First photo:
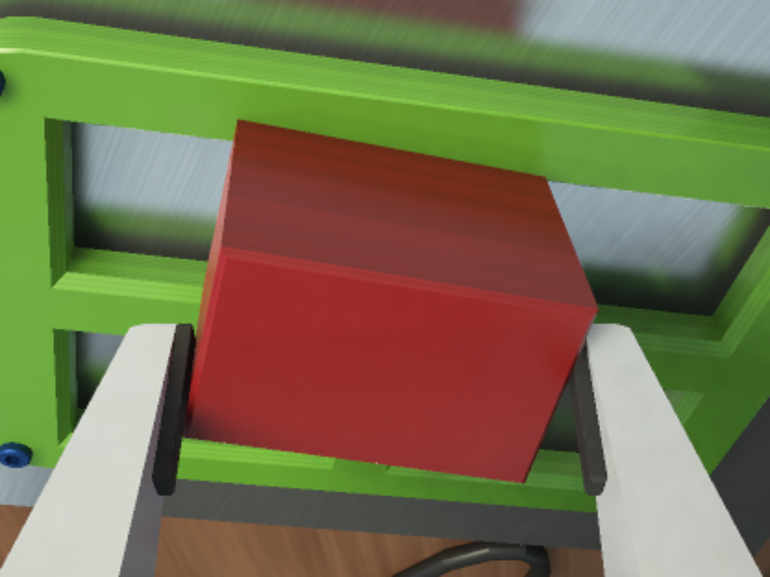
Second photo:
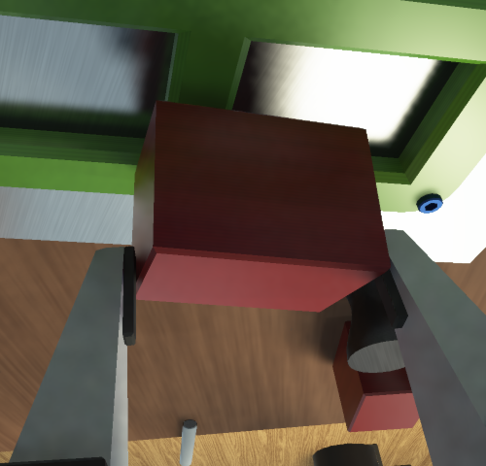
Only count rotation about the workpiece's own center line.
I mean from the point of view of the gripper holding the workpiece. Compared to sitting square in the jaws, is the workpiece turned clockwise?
Yes

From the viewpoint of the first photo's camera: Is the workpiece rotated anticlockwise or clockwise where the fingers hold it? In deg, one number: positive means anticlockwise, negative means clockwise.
-14
